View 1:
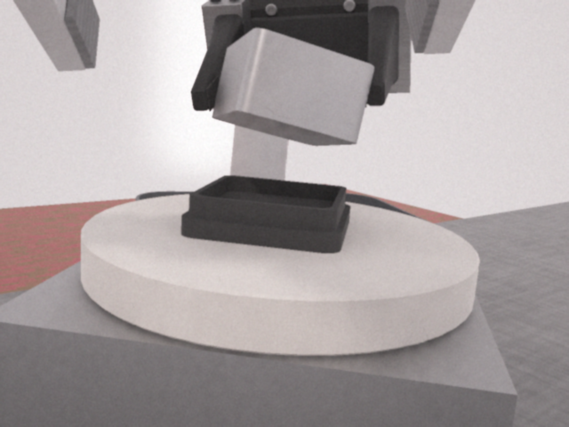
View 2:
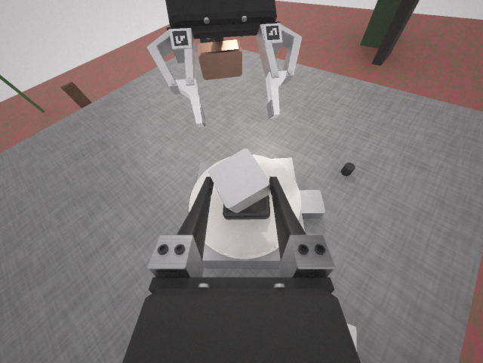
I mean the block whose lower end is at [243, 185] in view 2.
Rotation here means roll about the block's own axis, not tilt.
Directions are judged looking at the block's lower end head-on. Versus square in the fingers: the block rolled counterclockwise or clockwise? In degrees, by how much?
28° clockwise
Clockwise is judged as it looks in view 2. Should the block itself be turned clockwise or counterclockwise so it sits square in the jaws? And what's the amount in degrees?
28° clockwise
